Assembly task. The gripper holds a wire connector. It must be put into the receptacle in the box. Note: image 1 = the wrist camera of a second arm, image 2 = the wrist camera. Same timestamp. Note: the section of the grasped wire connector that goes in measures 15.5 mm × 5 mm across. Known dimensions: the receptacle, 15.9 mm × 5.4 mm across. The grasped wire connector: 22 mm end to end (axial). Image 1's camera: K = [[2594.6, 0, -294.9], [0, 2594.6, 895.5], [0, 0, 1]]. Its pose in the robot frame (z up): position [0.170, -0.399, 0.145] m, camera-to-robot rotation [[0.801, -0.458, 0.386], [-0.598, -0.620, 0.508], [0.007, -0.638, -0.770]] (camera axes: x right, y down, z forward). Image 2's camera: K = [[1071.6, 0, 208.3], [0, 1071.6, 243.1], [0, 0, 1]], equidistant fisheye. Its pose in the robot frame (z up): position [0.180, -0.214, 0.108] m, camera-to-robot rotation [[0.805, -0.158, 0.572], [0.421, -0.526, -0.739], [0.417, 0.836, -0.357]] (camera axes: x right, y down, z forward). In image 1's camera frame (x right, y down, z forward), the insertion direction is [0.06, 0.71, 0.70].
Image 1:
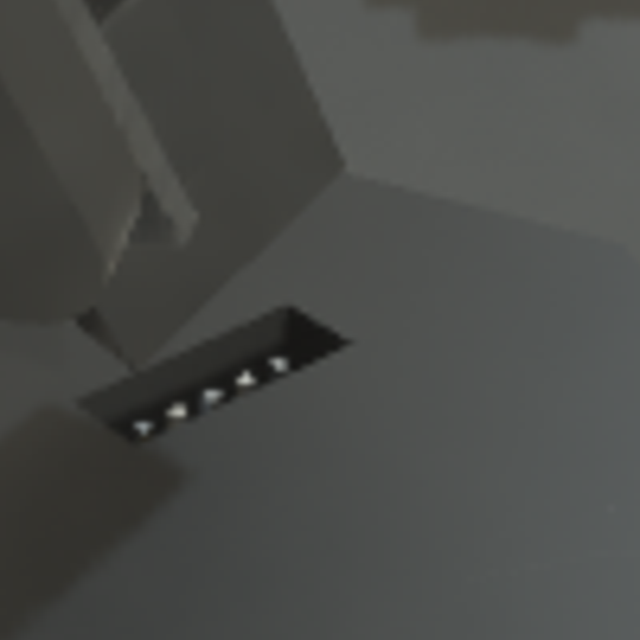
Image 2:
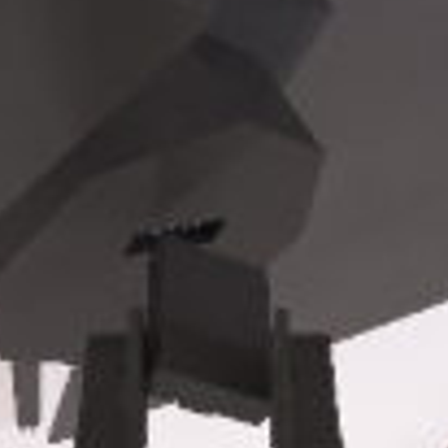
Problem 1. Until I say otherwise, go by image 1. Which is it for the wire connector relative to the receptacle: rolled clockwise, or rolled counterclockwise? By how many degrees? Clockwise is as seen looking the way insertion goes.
3° clockwise
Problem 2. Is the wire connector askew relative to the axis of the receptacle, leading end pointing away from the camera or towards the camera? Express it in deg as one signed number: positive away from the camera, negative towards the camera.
+23
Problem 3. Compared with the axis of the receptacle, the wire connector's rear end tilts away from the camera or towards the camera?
Towards
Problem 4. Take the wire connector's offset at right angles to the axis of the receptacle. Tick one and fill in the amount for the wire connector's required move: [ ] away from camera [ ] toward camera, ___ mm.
Toward camera, 2 mm
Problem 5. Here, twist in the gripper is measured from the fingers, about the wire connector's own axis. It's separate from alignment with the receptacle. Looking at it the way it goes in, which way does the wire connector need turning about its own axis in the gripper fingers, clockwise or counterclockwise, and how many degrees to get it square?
28° counterclockwise
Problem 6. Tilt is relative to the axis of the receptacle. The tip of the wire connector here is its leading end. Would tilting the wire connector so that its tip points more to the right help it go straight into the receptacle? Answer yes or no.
no
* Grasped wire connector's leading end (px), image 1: [213, 252]
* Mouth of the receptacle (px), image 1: [214, 372]
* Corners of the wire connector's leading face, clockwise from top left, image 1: [81, 331], [287, 131], [348, 171], [137, 375]
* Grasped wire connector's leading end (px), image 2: [208, 262]
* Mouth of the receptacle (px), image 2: [176, 237]
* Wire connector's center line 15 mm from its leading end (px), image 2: [208, 351]
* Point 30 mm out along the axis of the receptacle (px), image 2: [283, 417]
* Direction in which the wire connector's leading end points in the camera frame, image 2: [0.00, -0.73, 0.68]
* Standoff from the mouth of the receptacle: 6 mm
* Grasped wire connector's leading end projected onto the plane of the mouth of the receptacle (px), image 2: [187, 227]
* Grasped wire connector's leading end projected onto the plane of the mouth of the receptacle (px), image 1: [204, 350]
